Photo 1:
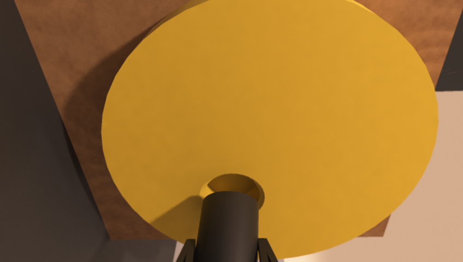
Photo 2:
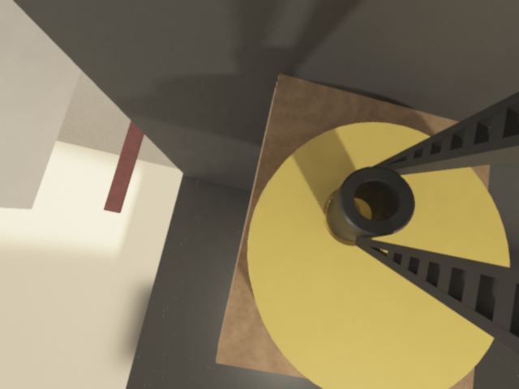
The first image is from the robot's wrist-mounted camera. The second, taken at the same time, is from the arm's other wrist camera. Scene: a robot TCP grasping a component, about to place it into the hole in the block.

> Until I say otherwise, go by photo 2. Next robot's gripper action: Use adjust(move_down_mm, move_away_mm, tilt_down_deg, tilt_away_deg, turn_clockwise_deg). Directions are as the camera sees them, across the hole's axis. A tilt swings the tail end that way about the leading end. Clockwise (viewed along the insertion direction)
adjust(0.8, 0.6, 8, 14, 0)
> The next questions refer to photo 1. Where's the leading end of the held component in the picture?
[230, 205]
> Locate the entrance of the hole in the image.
[232, 198]
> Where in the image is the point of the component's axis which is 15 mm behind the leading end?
[227, 239]
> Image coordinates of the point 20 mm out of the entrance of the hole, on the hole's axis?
[231, 235]
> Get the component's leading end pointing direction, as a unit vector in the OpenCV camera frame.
[0.08, -0.76, 0.65]
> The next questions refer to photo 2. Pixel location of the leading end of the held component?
[354, 213]
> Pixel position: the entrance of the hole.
[352, 215]
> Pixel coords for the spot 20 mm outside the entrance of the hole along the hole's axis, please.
[378, 213]
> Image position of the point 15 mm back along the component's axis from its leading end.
[364, 207]
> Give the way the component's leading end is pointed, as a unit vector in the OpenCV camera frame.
[0.14, 0.24, 0.96]
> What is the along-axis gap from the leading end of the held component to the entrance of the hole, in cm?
0.3
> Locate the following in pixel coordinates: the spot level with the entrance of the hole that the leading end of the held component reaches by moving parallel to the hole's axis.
[351, 213]
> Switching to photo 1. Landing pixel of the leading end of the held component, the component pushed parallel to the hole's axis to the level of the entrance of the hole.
[230, 199]
